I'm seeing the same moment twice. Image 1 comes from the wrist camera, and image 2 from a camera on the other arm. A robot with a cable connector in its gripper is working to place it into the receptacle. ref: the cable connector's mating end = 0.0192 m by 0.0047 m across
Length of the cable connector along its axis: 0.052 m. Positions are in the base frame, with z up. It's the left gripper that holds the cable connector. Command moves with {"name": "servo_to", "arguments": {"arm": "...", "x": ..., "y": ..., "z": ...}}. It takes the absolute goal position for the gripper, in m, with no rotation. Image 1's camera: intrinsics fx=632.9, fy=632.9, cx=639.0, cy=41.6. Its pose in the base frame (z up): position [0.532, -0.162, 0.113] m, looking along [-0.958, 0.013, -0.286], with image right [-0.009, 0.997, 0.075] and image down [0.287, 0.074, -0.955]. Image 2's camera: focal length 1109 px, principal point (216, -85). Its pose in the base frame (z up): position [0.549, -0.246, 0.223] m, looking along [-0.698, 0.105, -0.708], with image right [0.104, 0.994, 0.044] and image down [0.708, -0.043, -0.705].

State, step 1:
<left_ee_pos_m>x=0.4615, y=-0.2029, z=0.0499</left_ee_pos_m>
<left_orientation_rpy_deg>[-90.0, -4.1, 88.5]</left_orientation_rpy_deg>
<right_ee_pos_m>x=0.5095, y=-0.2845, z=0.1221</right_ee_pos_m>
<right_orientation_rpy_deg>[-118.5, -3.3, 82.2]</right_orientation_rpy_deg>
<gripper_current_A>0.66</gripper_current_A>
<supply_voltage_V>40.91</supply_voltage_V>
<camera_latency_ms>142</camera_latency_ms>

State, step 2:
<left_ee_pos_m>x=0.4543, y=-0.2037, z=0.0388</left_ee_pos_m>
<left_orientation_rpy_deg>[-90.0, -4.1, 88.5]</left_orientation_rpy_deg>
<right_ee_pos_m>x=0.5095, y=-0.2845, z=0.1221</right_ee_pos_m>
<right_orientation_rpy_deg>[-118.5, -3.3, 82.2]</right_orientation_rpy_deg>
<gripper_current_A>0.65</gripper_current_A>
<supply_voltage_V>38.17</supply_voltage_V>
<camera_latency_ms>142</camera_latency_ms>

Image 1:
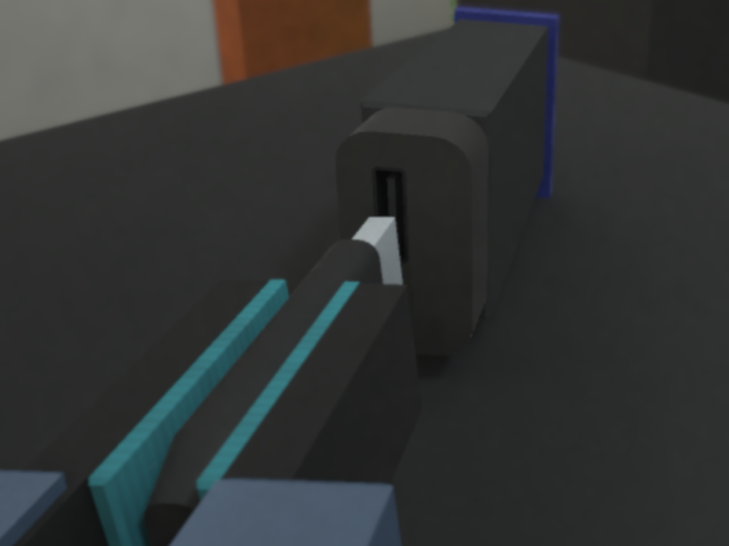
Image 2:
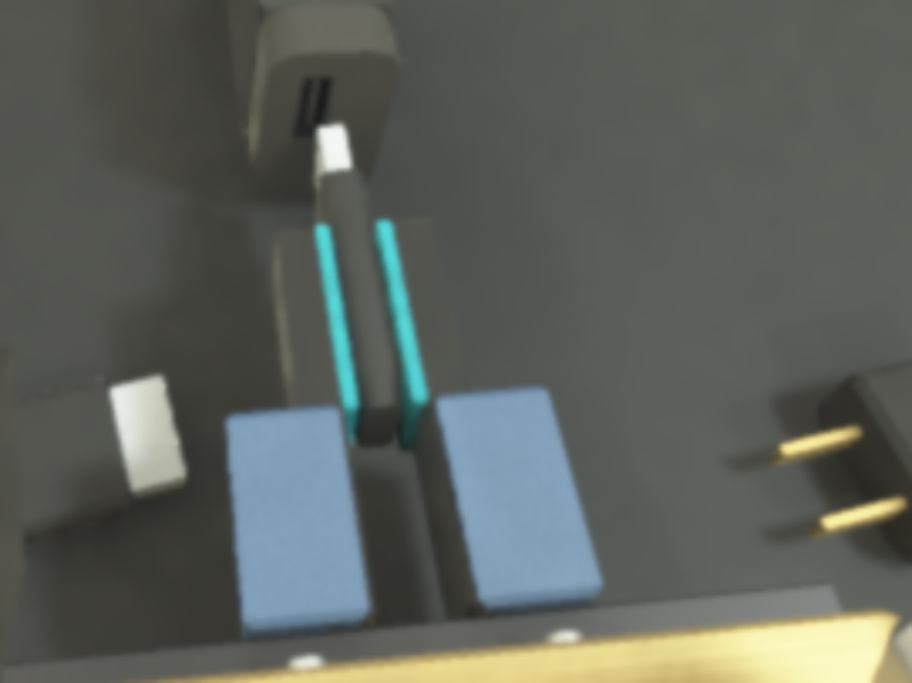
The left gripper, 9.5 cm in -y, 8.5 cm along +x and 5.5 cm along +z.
{"name": "servo_to", "arguments": {"arm": "left", "x": 0.5393, "y": -0.2987, "z": 0.0938}}
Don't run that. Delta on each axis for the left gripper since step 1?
x=-0.0072, y=-0.0008, z=-0.0111
